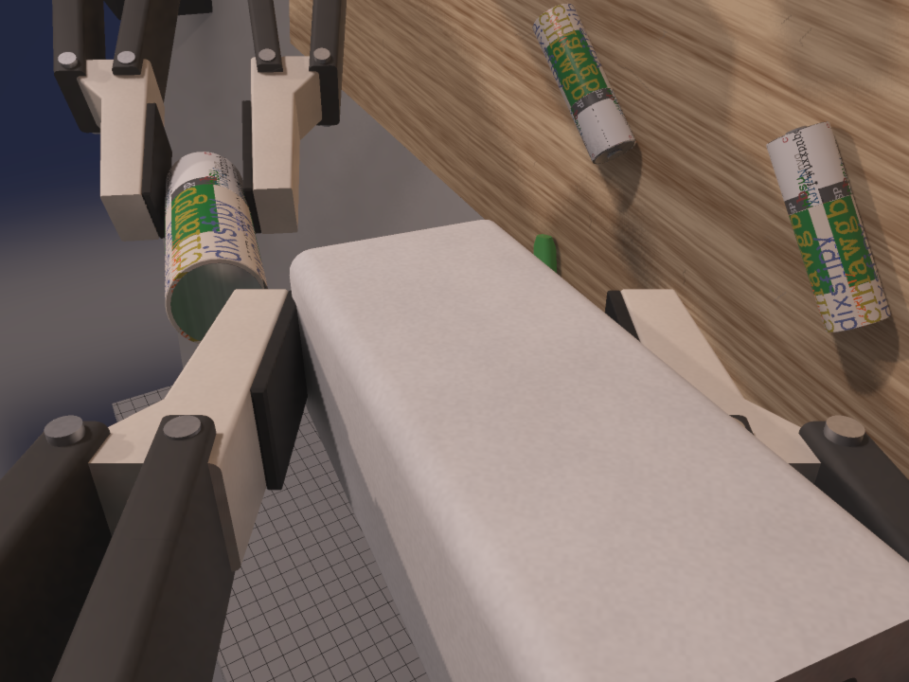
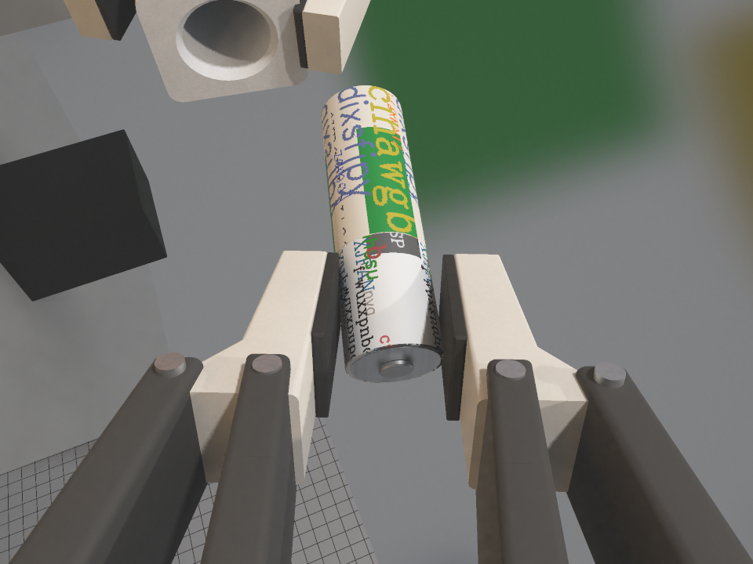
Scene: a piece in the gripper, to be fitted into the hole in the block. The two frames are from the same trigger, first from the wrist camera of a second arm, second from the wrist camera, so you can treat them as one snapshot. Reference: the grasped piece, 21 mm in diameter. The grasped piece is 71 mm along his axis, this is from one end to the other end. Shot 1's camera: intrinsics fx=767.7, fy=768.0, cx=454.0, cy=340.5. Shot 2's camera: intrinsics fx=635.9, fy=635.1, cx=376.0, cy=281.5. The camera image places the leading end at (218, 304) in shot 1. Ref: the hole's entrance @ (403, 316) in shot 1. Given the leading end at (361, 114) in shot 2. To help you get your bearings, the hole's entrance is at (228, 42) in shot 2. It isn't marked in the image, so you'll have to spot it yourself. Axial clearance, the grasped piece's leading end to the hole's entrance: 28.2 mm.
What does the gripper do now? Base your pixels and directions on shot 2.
Tilt the piece's rear end 6° right, pivoting on its leading end. Shift the piece 30.3 mm left and 6.6 mm closer to the camera. Then slide it straight in.
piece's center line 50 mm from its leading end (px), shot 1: (208, 214)
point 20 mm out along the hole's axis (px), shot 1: (370, 273)
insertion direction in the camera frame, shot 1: [0.40, 0.48, -0.78]
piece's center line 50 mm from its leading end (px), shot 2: (384, 282)
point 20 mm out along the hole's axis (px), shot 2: (236, 96)
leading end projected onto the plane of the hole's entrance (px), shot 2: (340, 40)
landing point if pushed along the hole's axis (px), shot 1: (244, 374)
